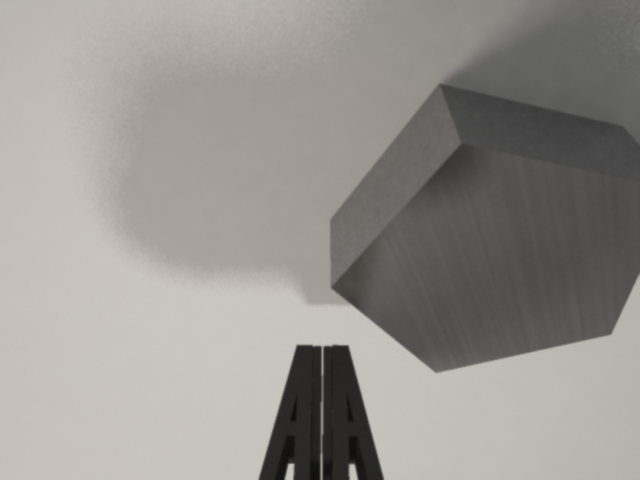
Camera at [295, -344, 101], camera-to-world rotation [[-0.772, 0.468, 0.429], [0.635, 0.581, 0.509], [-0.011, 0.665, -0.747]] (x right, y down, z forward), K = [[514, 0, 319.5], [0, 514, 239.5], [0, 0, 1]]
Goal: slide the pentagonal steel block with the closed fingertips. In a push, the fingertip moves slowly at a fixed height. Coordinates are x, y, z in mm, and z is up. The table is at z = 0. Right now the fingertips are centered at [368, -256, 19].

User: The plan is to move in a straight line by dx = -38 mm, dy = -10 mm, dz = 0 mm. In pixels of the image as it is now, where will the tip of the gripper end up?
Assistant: [427, 274]

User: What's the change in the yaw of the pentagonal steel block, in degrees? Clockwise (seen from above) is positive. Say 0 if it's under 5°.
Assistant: 13
